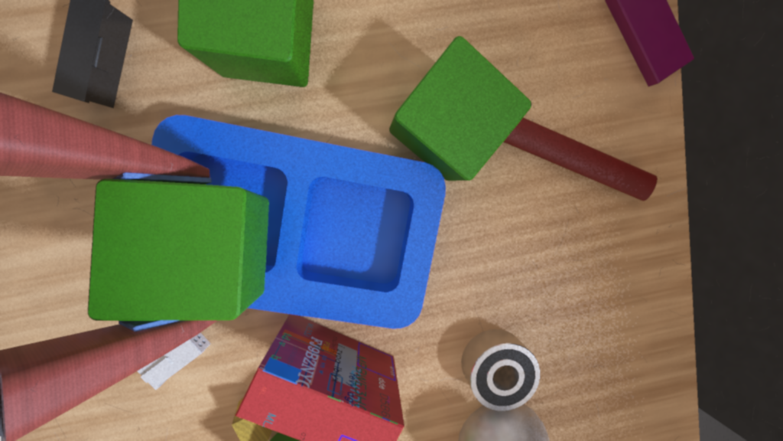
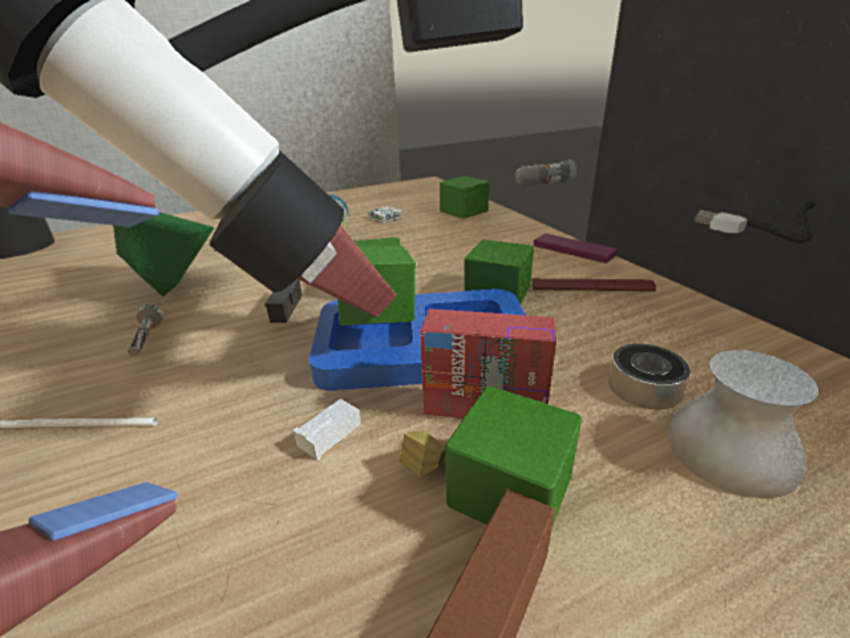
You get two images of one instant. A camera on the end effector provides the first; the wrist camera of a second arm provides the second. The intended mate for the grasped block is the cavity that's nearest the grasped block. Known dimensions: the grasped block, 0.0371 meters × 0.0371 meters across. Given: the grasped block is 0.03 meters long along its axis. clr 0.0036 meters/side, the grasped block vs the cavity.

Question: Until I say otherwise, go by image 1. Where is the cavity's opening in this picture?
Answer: (226, 214)
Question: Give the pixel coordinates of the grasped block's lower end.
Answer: (213, 244)
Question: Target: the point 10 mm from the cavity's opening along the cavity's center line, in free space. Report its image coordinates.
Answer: (214, 217)
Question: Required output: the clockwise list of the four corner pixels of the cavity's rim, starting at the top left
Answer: (174, 148), (289, 170), (273, 275), (162, 258)
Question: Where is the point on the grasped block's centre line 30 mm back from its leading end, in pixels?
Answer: (169, 251)
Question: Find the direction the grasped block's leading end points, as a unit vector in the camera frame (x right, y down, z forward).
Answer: [-0.17, 0.01, 0.99]
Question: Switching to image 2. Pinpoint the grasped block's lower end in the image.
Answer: (374, 311)
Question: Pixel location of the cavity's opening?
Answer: (371, 326)
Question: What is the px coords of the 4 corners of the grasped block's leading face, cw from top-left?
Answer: (338, 301), (402, 298), (414, 321), (340, 325)
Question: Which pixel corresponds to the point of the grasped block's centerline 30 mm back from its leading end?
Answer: (373, 254)
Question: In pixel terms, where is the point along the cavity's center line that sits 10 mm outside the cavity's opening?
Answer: (370, 310)
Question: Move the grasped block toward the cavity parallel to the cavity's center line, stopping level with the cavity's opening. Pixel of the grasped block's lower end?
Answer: (376, 334)
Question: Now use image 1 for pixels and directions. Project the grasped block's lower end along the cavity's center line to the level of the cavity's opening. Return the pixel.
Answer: (230, 237)
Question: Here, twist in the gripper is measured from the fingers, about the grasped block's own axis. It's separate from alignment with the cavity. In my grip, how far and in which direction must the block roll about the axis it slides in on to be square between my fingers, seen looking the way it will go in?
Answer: 7° counterclockwise
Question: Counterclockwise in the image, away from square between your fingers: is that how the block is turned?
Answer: No
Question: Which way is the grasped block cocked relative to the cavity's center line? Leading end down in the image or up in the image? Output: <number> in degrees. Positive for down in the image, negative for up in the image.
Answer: 6
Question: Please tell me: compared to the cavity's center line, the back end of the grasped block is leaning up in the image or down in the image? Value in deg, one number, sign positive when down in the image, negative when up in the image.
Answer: -6
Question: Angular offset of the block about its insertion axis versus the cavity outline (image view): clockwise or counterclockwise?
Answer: counterclockwise
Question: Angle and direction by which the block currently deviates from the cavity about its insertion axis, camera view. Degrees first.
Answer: 7° counterclockwise
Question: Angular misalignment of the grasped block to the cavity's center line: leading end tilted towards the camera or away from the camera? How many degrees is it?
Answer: away, 7°
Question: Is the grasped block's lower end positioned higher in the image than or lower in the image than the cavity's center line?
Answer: lower
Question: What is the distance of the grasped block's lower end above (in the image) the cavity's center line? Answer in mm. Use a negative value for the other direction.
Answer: -9.5
